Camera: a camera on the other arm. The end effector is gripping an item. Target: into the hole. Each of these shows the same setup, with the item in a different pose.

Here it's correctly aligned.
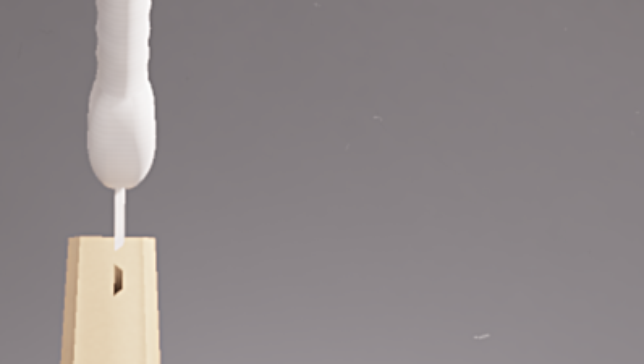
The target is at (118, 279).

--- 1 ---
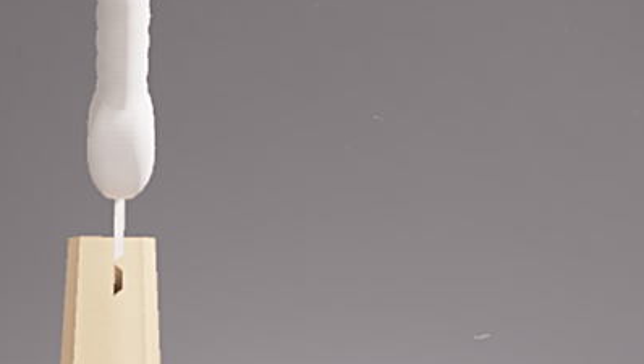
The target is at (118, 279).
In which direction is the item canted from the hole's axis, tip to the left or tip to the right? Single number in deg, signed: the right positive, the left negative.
0
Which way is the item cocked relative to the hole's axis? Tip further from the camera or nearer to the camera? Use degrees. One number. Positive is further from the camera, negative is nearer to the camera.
0
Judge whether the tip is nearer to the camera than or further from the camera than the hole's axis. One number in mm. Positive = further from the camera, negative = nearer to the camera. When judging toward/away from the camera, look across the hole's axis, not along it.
0
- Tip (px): (118, 245)
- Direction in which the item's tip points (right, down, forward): [-0.01, 0.81, 0.59]

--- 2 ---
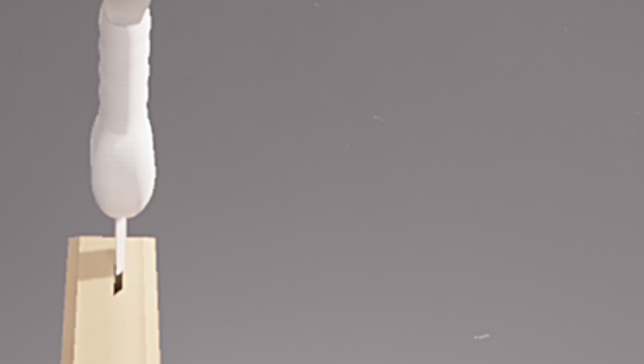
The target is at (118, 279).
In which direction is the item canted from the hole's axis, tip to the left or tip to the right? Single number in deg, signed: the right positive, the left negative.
0
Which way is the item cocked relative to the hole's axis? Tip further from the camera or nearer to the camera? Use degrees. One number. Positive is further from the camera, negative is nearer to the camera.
0
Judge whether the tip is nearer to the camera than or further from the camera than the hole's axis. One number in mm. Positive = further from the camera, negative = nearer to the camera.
3
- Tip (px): (120, 260)
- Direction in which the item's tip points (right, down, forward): [-0.01, 0.81, 0.59]

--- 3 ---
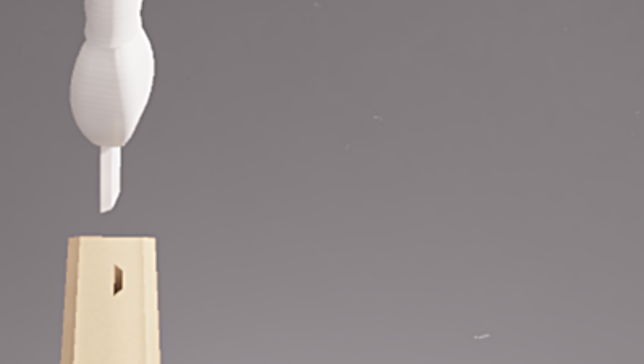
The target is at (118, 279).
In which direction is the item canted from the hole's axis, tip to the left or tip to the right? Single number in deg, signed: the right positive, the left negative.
0
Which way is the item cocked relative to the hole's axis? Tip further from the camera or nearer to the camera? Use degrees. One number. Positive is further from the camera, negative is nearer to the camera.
0
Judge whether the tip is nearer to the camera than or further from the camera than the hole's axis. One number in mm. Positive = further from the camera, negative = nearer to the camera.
-1
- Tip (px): (111, 199)
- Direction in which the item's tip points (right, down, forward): [-0.01, 0.81, 0.59]

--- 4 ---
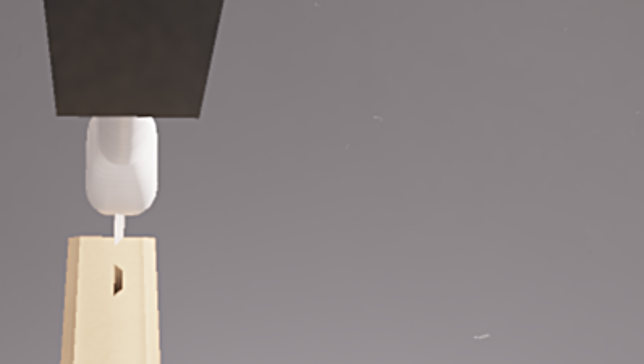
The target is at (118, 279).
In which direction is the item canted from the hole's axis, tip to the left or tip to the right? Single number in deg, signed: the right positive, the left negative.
0
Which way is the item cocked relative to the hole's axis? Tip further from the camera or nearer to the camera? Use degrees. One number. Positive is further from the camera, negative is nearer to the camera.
24
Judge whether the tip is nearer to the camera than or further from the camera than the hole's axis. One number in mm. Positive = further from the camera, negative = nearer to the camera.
0
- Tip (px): (118, 225)
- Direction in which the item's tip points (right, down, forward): [-0.01, 0.51, 0.86]

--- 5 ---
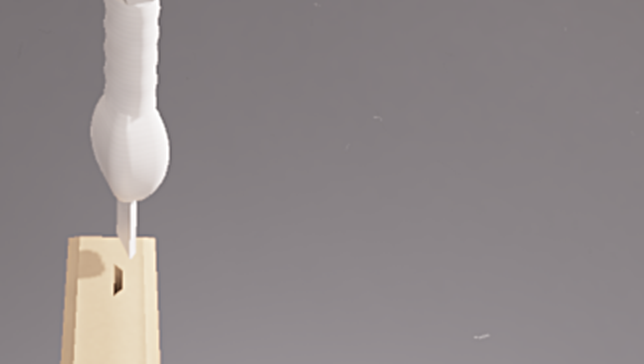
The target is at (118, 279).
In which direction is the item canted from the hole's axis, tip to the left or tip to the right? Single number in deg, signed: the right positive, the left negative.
0
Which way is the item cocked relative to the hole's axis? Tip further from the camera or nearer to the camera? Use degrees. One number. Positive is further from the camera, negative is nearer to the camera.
0
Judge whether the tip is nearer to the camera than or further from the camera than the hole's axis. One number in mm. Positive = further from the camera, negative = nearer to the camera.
4
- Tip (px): (127, 246)
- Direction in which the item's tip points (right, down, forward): [0.00, 0.81, 0.59]

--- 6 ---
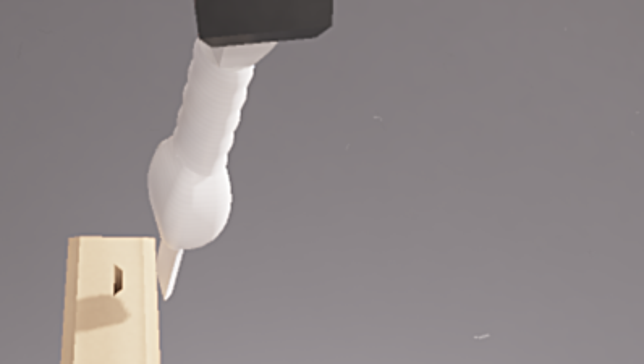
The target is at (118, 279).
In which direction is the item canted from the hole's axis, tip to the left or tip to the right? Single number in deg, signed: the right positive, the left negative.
-7
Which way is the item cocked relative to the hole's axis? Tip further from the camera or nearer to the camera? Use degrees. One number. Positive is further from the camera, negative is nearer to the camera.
7
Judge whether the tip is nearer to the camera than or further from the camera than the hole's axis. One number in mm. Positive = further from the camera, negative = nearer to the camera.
-3
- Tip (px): (163, 283)
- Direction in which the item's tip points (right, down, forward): [-0.13, 0.72, 0.68]

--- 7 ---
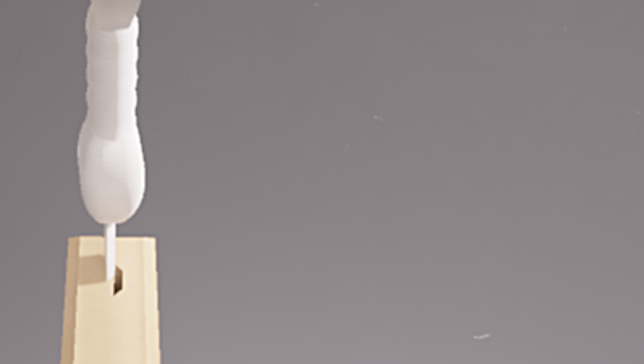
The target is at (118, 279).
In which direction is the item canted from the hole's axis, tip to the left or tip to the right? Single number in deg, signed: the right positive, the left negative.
0
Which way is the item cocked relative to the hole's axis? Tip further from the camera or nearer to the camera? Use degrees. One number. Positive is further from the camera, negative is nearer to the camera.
0
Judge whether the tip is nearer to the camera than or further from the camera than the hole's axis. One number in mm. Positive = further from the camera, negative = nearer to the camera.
2
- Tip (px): (109, 266)
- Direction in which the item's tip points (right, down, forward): [-0.01, 0.81, 0.59]
